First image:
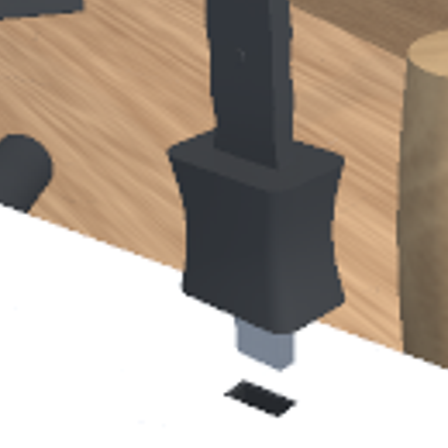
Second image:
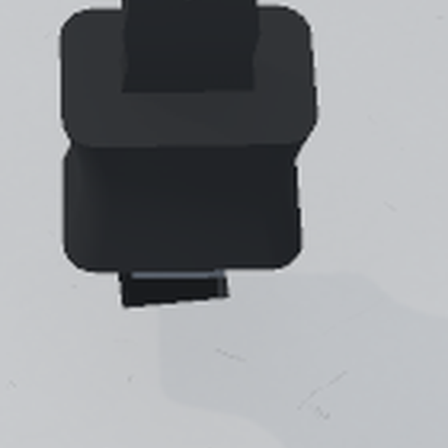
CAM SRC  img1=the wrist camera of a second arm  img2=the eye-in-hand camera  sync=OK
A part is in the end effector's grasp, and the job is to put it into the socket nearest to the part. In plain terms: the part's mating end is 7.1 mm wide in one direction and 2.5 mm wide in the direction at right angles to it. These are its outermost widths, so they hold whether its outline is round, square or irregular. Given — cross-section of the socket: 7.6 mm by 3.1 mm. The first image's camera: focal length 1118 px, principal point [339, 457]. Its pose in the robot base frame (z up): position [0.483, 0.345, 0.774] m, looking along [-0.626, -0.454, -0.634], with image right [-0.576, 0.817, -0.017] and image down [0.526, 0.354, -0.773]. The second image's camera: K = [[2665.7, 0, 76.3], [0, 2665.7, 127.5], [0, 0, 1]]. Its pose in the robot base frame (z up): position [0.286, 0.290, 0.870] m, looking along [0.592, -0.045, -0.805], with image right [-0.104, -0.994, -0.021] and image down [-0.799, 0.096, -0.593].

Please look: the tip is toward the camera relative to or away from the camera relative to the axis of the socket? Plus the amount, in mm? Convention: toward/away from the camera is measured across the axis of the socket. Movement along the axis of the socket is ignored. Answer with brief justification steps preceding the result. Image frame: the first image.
The first image: tip at [265, 357], socket at [260, 398]
The second image: tip at [177, 264], socket at [173, 282]
Let g be the gap along the axis, d the offset away from the first image's camera, and s the offset to the right in the first image
s ≈ 1.0 mm
In the first image it looks 4.8 mm out along the axis: 0.81 g + 0.59 d = 4.8
In the second image it looks 1.4 mm out along the axis: 0.55 g - 0.55 d - 0.63 s = 1.4
Solving: g = 5.0 mm, d = 1.3 mm
Answer: 1.3 mm away

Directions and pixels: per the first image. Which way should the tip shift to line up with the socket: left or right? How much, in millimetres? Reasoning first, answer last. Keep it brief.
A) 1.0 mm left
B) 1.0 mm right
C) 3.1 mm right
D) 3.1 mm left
Tip at [265, 357], socket at [260, 398]
Gap along the axis ≈ 5.0 mm
Pushed straight in, it lands at [268, 391]
Its miss has a component of 8.2 px right
Scale that way ≈ 8.26 px/mm
Offset = 8.2 / 8.26 = 1.0 mm
Answer: A

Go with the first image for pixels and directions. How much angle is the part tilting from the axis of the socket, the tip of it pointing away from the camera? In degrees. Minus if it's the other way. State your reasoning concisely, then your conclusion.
If it were straight, the part would be seen about 56° from end-on
It's seen about 58° from end-on
Its upper end leans 58 - 56 = 2° away from the camera, so its tip points toward the camera
Answer: -2

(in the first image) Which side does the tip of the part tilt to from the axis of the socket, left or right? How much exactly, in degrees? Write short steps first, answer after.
Tip at [265, 357]
30 mm back along its center line: [252, 109]
If it were straight, that would be at [248, 113]
The difference has a component of 4.0 px right
At about 9.79 px/mm, that's 4.0 / 9.79 = 0.4 mm
Its upper end leans asin(0.4 / 30) = 1° that way, so its tip points left
Answer: 1° left
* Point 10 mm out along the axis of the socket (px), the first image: [255, 328]
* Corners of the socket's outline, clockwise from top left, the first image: [228, 394], [244, 382], [293, 402], [277, 415]
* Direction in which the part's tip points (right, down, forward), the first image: [0.01, 0.80, 0.61]
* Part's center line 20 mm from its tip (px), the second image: [185, 116]
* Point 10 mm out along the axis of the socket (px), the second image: [174, 210]
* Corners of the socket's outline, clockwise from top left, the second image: [123, 271], [218, 261], [223, 293], [127, 303]
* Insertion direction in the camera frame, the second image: [0.02, 0.59, 0.80]
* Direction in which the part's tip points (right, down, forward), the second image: [0.00, 0.57, 0.82]
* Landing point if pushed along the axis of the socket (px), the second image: [177, 299]

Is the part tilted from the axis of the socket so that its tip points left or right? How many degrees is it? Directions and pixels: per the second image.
1° left
